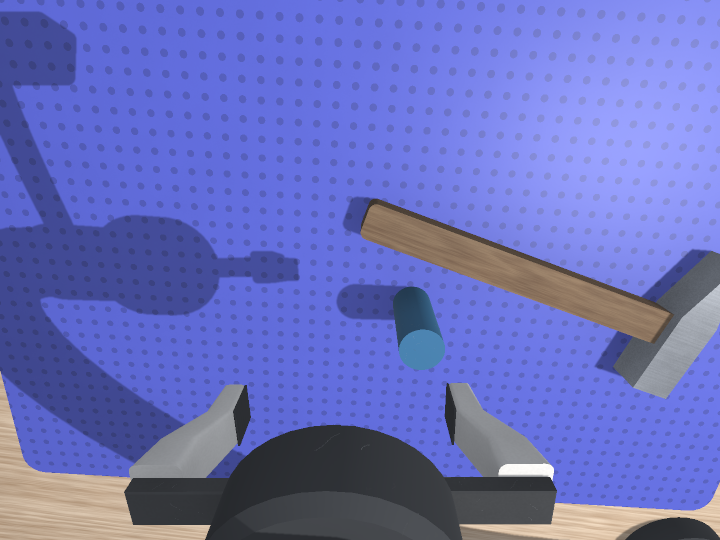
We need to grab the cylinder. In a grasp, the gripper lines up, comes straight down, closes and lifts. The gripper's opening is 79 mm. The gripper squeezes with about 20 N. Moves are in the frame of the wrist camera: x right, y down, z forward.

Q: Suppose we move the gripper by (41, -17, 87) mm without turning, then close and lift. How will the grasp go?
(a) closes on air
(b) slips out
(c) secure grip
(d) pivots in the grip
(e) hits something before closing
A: c

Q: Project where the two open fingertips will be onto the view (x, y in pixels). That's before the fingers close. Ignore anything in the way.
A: (353, 329) and (484, 328)

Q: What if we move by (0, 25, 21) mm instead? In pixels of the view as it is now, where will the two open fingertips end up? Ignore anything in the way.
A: (260, 443) and (436, 442)

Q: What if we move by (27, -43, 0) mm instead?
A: (314, 294) and (512, 292)

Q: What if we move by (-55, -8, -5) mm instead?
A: (106, 385) and (307, 384)

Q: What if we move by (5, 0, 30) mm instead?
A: (276, 382) and (443, 380)
